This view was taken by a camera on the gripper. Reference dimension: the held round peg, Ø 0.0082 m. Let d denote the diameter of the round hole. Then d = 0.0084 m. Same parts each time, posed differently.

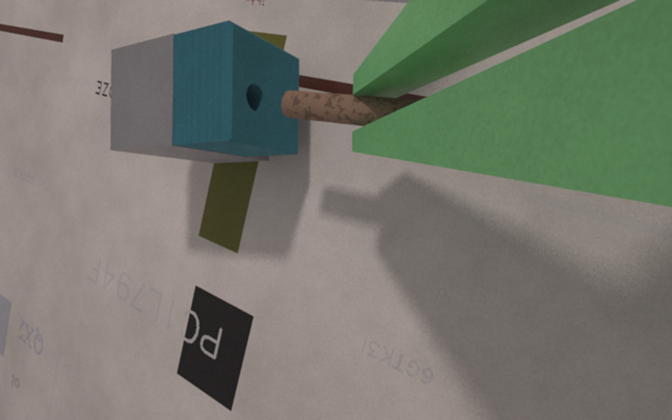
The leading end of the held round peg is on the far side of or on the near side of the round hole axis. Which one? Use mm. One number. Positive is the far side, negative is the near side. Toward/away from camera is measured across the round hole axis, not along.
1.6
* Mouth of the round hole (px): (255, 97)

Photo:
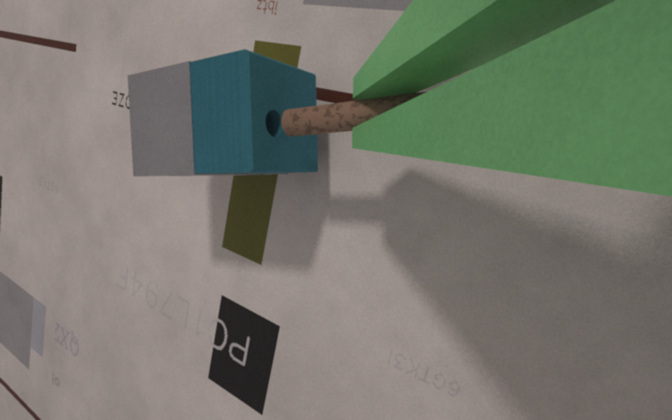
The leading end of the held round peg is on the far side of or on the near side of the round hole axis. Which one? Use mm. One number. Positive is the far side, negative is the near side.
1.4
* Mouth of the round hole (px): (274, 123)

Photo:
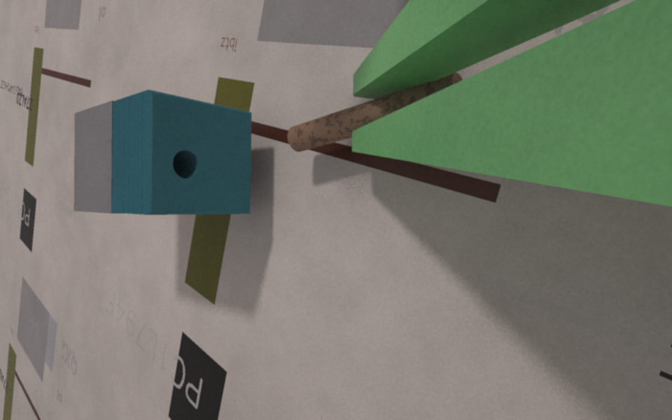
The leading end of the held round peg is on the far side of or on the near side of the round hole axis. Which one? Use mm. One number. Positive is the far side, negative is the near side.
27.5
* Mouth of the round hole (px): (186, 164)

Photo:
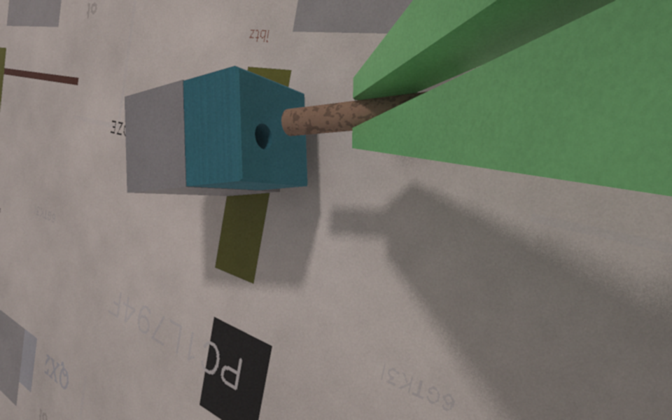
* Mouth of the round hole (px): (263, 136)

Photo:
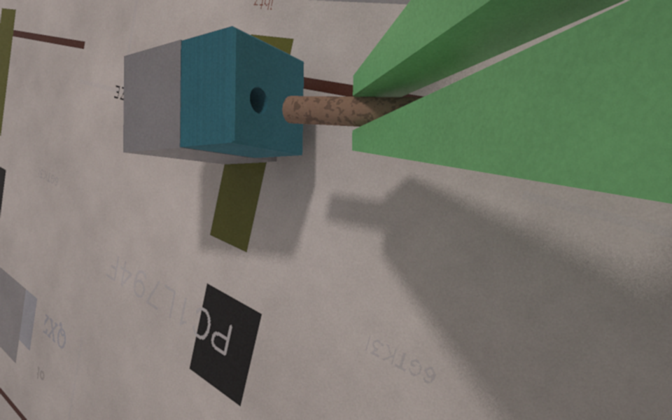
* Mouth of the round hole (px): (258, 100)

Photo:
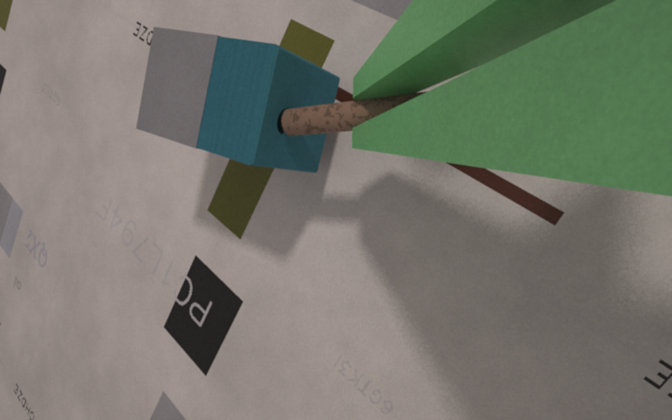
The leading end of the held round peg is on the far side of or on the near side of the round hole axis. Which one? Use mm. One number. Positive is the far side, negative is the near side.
0.0
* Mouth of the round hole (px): (286, 121)

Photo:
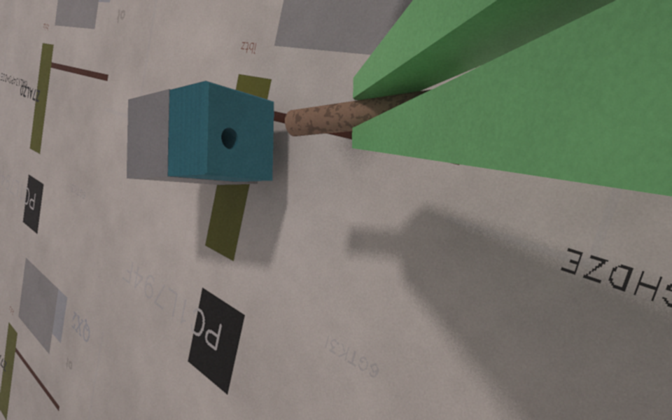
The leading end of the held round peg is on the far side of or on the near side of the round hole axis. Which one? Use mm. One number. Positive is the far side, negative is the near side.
-10.2
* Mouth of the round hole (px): (229, 138)

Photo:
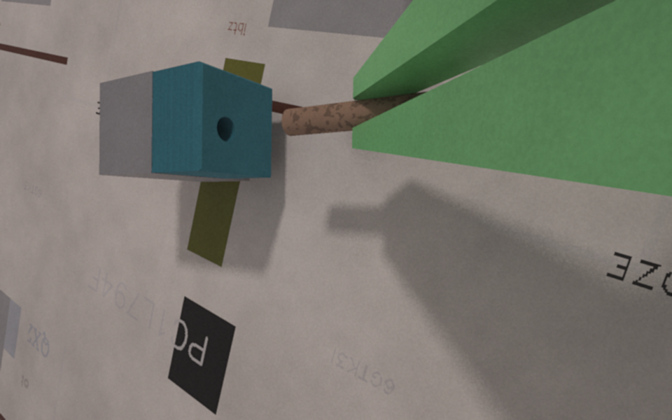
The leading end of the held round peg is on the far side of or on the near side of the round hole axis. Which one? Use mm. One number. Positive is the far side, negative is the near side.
0.0
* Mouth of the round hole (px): (226, 129)
